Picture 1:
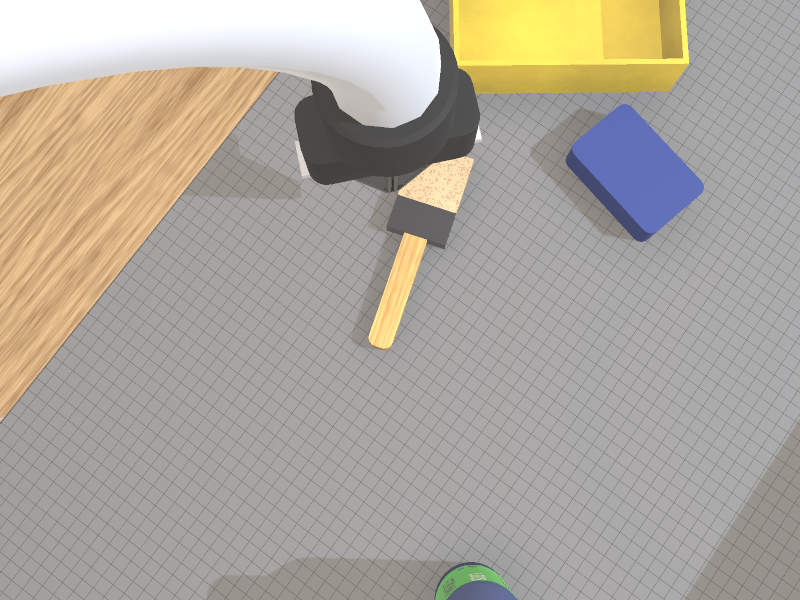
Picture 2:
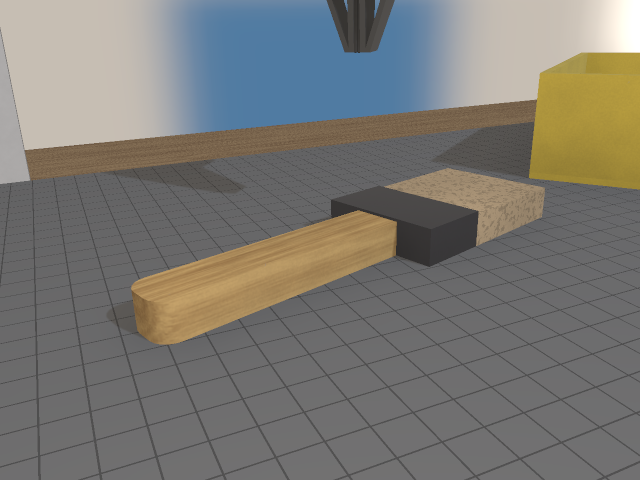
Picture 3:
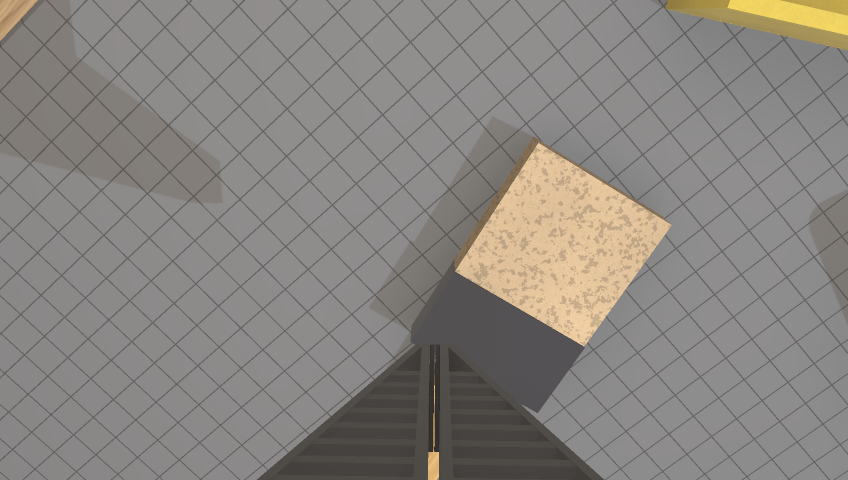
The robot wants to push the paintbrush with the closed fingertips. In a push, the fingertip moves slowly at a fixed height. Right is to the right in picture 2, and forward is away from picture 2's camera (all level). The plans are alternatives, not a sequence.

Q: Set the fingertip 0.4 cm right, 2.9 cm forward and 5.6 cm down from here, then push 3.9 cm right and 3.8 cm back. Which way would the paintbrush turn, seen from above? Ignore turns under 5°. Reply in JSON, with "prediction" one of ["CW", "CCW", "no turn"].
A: {"prediction": "CW"}

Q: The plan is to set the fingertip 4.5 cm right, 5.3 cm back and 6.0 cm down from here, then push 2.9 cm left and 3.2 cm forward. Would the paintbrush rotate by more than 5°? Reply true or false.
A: true

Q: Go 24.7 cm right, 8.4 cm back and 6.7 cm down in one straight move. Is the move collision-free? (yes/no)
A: no
